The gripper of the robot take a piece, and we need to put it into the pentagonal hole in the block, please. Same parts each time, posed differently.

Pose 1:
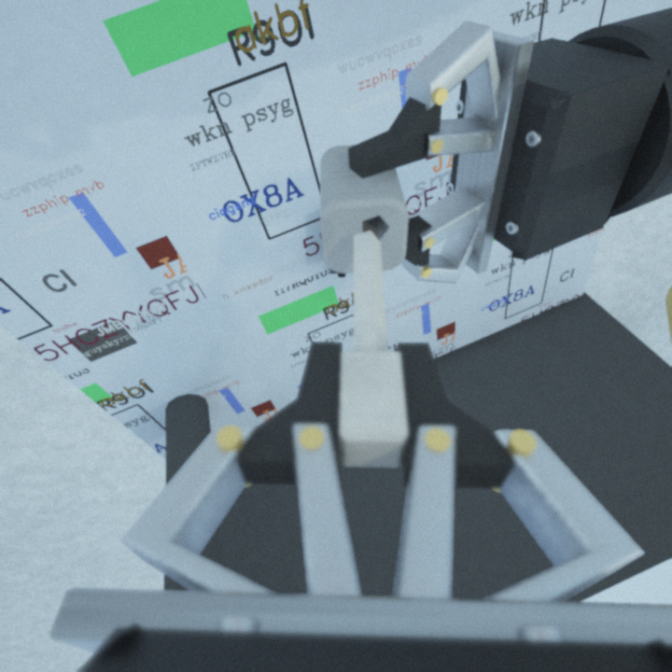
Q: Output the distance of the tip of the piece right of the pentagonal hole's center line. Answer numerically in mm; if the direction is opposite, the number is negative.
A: -3.3
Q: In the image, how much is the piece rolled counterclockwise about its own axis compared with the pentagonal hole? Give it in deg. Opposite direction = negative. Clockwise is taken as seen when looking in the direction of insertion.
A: -2

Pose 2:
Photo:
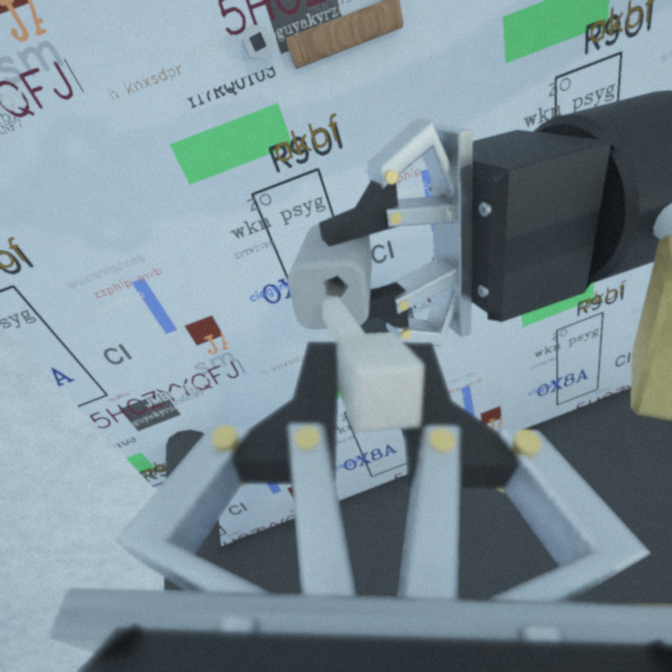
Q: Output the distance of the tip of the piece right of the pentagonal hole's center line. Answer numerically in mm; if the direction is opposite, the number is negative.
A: +0.7
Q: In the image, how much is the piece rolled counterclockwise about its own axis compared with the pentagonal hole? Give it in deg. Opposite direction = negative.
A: -7

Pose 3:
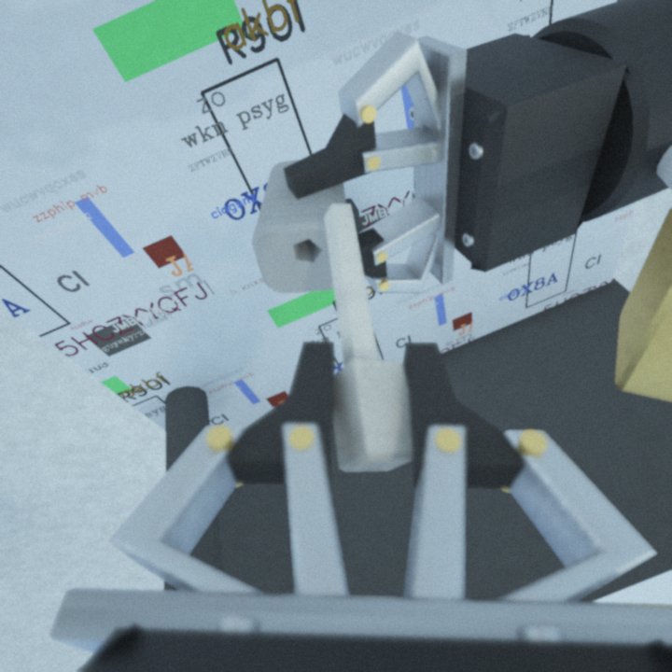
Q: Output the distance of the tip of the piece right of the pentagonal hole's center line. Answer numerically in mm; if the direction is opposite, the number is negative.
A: +8.6
